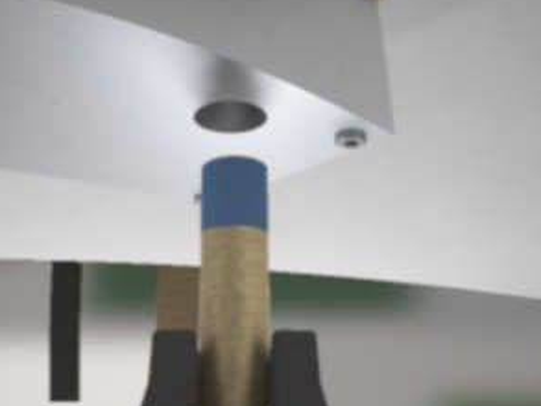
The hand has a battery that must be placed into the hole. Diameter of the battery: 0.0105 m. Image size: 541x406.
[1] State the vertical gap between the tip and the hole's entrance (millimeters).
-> 8.0 mm
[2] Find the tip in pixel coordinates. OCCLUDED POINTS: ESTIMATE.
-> (234, 166)
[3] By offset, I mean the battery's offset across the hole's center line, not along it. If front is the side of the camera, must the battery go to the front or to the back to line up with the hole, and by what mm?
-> To the front, 1.7 mm.
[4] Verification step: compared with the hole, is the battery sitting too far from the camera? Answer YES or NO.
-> YES
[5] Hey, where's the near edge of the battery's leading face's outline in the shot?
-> (234, 154)
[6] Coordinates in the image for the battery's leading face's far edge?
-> (234, 177)
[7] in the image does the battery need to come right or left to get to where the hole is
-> left
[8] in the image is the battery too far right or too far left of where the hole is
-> too far right
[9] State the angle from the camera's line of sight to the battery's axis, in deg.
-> 68°
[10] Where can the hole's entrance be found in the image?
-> (230, 118)
